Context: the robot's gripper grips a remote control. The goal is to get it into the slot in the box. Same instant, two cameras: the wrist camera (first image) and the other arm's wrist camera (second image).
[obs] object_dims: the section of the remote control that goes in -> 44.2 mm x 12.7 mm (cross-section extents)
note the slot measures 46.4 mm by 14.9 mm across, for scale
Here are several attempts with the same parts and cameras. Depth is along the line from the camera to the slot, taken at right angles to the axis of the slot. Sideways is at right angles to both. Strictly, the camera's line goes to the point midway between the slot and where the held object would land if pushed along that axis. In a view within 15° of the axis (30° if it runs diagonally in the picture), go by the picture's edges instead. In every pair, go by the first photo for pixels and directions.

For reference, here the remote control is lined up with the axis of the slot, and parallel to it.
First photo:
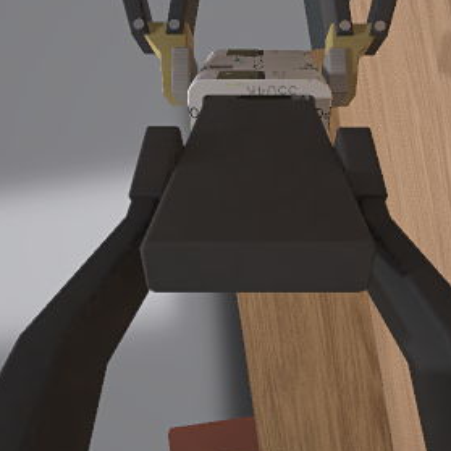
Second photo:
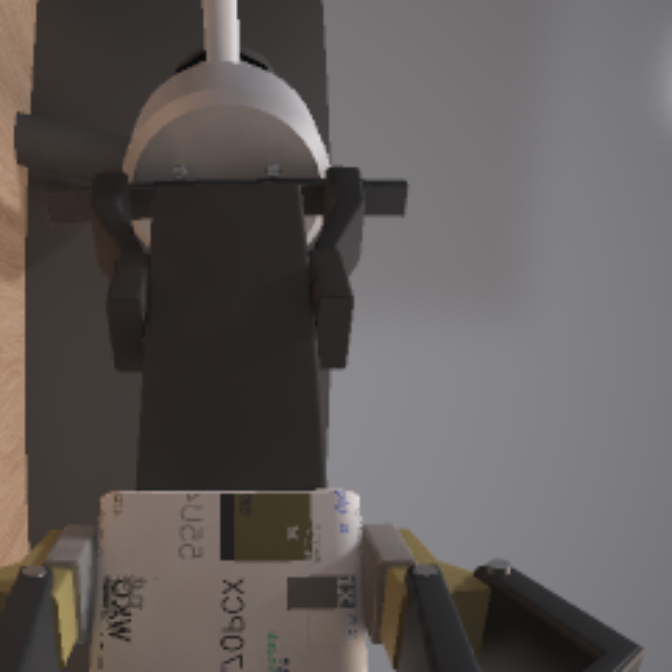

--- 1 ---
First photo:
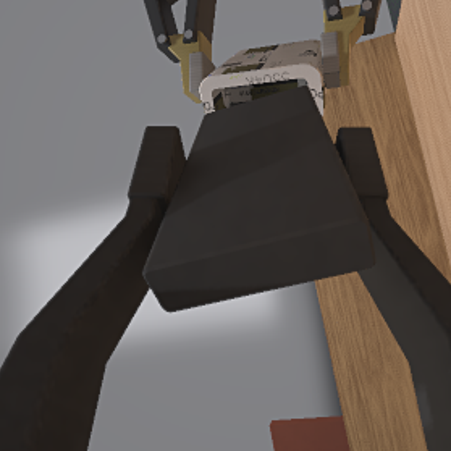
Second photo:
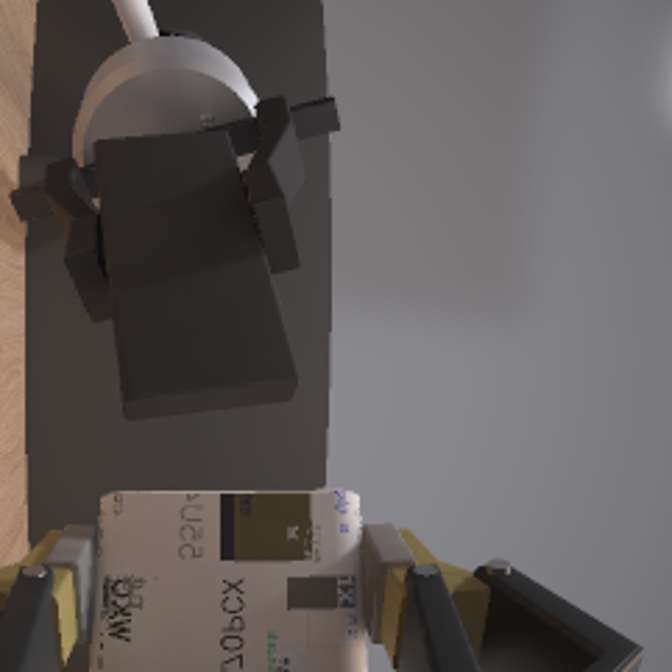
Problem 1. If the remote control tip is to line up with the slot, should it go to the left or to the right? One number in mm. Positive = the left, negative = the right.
2.8

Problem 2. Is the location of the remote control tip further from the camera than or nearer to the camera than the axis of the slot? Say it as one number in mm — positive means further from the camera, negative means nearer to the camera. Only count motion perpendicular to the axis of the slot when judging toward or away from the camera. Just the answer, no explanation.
-3.9

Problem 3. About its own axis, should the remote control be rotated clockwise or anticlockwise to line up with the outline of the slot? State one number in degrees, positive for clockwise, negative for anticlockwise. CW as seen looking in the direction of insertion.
7

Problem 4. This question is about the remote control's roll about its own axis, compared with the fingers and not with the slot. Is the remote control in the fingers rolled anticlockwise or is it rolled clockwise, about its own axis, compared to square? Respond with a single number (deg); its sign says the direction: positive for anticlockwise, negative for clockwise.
17

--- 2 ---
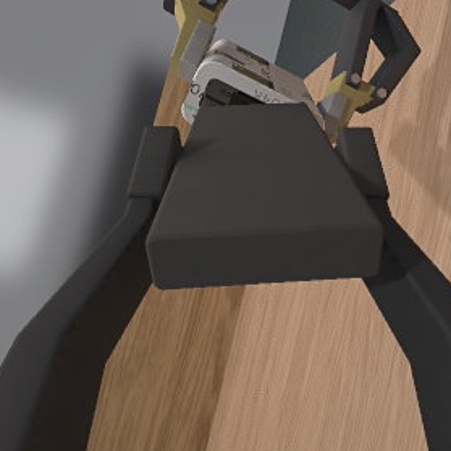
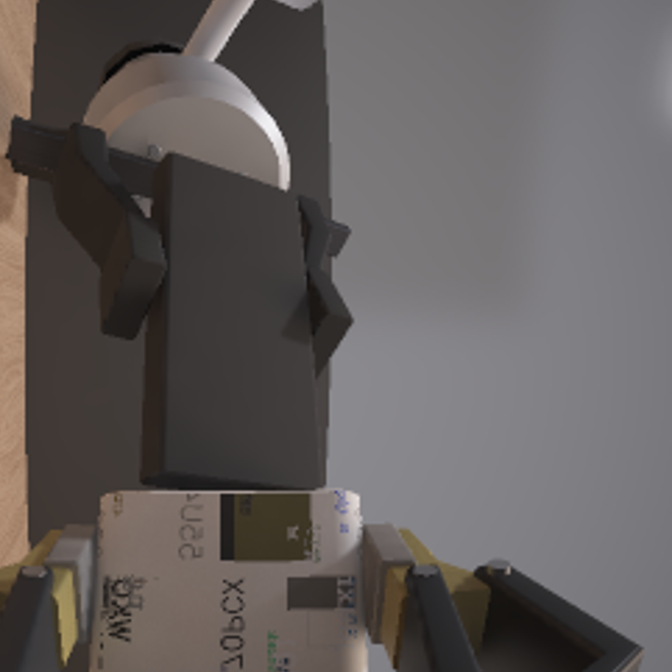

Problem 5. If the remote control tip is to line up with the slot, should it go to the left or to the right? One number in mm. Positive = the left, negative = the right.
-0.6

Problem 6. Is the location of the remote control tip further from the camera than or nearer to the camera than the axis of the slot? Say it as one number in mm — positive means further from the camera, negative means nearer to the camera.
-0.3

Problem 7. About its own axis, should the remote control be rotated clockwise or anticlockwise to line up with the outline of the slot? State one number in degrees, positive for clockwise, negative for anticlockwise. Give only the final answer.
29

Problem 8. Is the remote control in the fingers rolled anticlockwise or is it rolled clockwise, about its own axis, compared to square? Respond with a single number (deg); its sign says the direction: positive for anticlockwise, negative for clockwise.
2

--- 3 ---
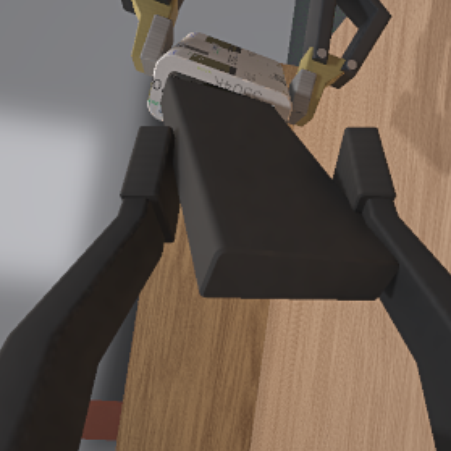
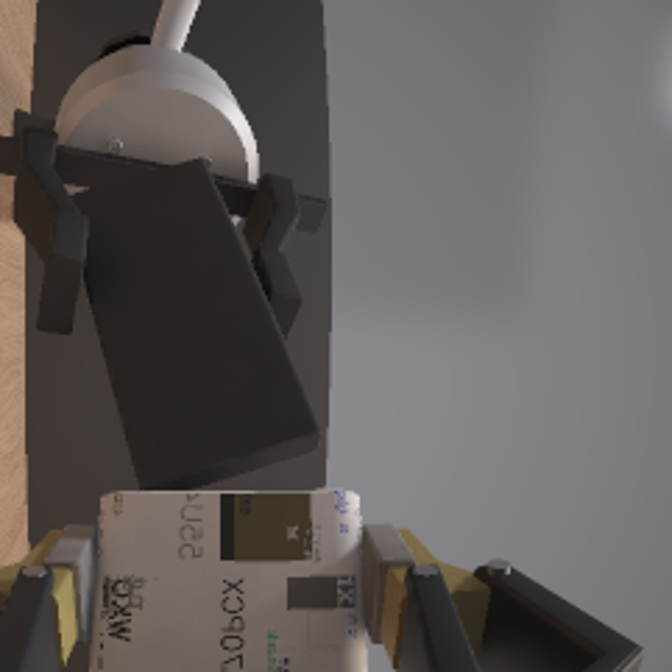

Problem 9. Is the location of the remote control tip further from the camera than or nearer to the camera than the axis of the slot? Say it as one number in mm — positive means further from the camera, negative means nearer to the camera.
-2.6

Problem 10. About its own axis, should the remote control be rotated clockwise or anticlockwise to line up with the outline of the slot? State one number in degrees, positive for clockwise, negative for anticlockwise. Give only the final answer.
-1

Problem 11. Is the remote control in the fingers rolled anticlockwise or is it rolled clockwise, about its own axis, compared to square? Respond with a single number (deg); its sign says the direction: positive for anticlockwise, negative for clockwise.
-21

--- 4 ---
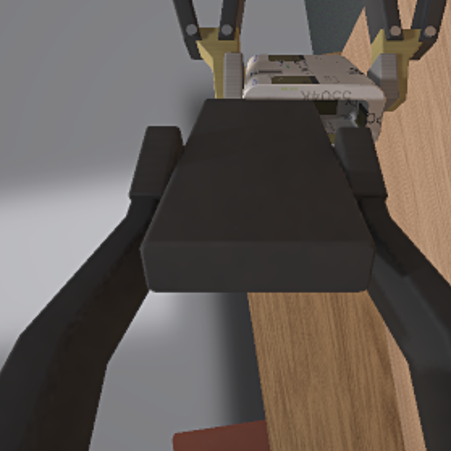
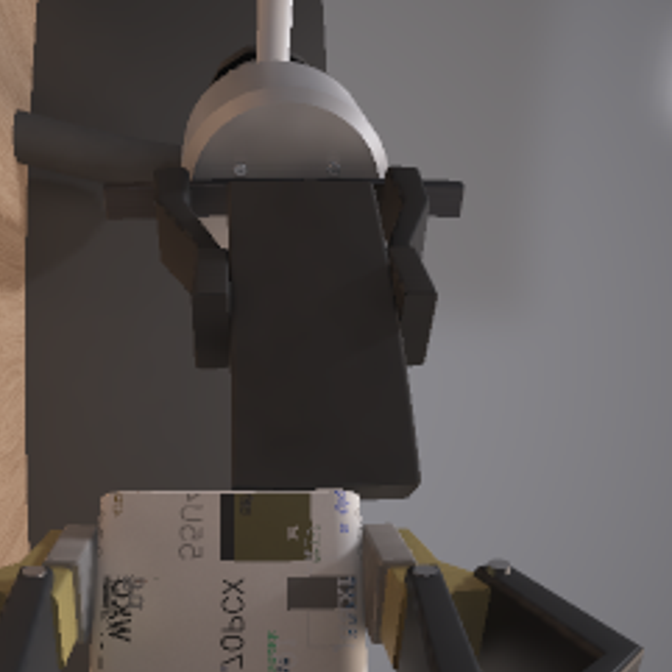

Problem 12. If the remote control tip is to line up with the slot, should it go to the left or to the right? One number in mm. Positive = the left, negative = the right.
-21.1

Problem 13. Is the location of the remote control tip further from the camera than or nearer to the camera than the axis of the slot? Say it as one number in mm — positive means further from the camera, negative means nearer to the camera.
-6.7

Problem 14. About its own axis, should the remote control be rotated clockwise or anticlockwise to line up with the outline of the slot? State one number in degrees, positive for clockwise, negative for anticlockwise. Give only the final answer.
0

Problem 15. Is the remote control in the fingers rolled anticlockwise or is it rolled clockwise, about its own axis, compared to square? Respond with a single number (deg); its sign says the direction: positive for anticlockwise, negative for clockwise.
0
